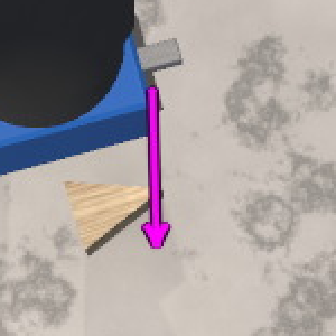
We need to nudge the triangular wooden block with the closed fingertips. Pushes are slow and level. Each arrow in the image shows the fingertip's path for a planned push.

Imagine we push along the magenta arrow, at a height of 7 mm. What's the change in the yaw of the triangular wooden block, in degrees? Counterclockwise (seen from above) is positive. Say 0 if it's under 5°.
-59
